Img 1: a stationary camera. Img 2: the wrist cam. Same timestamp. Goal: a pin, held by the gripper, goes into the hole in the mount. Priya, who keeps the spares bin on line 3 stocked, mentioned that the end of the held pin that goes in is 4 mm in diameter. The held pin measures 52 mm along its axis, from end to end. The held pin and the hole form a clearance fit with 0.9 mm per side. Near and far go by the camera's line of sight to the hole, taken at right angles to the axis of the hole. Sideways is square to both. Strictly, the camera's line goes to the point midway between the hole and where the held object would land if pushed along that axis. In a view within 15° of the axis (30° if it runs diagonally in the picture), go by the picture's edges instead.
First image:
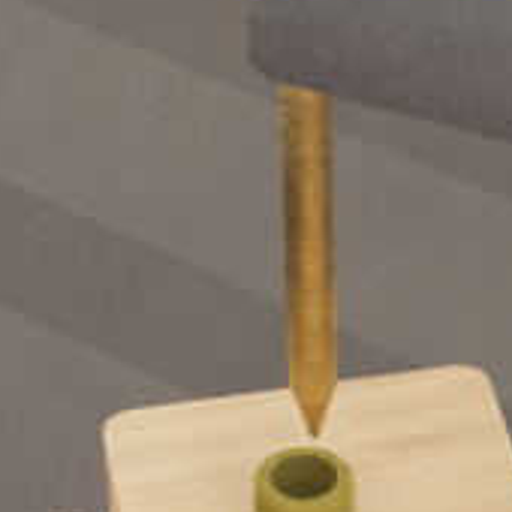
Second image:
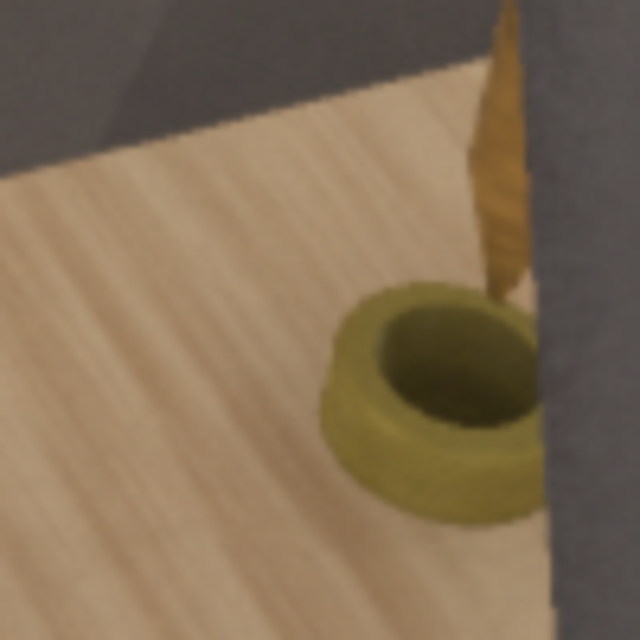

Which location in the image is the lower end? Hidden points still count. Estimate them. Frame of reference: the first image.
(314, 436)
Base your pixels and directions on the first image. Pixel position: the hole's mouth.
(303, 476)
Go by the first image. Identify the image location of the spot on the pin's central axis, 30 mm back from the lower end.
(306, 147)
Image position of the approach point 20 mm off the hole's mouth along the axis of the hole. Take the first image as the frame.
(298, 292)
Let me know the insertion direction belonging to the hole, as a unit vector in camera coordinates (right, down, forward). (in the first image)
[0.06, 0.75, 0.66]
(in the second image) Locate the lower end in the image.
(497, 297)
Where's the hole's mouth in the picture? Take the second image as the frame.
(460, 365)
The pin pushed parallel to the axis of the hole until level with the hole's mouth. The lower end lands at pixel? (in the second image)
(475, 386)
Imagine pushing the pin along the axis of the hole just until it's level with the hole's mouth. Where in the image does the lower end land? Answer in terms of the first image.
(315, 475)
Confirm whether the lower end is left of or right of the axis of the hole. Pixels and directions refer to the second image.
right
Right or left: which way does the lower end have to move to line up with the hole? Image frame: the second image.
left
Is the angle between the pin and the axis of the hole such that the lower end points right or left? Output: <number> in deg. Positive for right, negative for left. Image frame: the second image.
0
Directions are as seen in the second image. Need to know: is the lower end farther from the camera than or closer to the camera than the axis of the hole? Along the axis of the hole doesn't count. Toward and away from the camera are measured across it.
closer
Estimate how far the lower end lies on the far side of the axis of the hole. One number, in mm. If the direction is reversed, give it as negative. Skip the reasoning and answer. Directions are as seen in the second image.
-0.8
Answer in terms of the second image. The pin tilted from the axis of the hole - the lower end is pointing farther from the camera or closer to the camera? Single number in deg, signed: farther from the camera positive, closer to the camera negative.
0
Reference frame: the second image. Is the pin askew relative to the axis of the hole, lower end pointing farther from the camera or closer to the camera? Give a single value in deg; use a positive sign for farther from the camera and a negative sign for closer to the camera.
0
